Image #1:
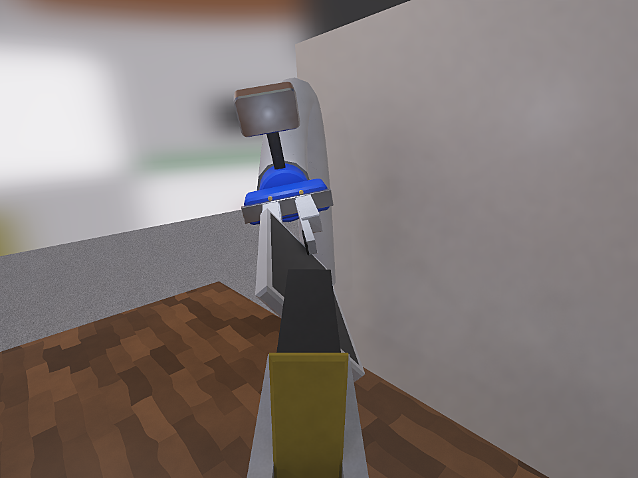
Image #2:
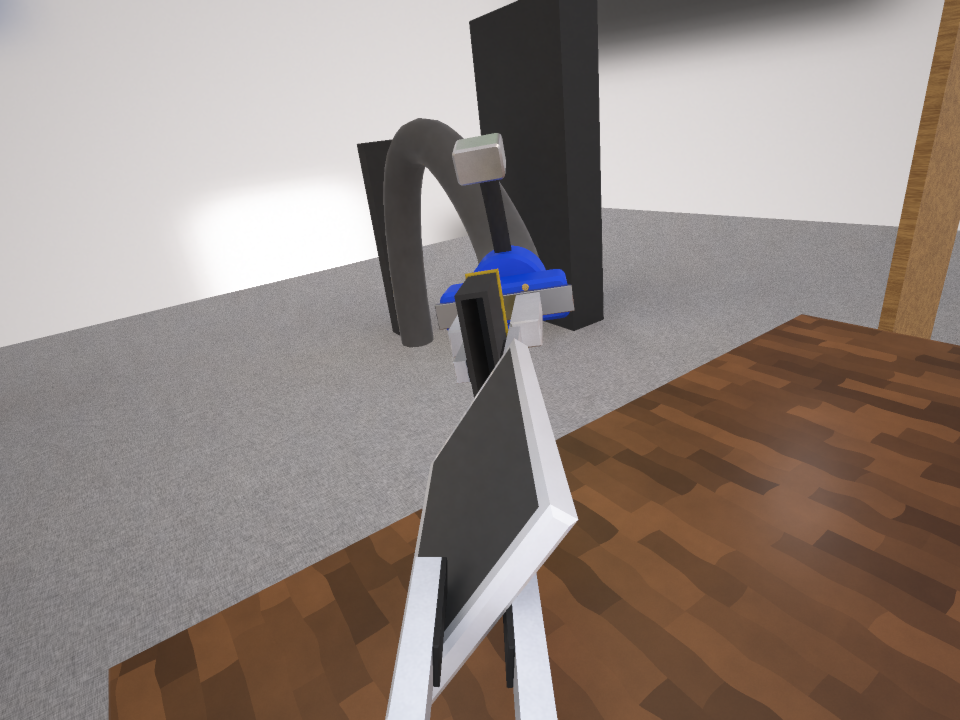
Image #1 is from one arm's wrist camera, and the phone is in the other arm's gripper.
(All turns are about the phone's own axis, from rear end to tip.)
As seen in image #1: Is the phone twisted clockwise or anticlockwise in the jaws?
anticlockwise
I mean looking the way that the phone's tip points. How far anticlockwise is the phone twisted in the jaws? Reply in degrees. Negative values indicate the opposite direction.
-31
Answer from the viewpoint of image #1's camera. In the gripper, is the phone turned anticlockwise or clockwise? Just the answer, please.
anticlockwise
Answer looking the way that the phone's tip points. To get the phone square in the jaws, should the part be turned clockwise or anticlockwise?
anticlockwise
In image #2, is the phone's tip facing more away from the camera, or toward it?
away
